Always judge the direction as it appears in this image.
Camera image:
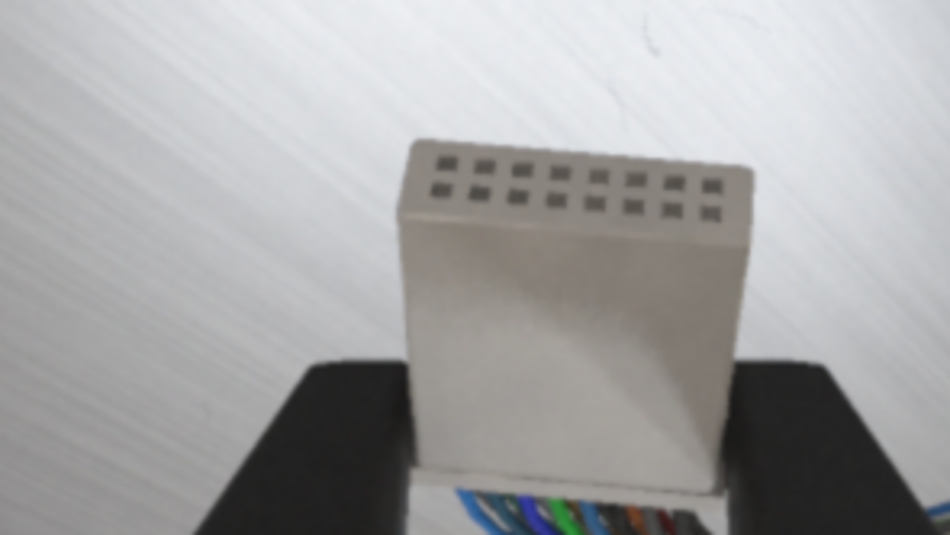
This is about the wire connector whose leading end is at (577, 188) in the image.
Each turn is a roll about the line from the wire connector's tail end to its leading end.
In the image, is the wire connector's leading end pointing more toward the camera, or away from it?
Toward

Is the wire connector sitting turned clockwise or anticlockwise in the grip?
Clockwise

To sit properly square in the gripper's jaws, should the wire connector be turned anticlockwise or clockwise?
Anticlockwise
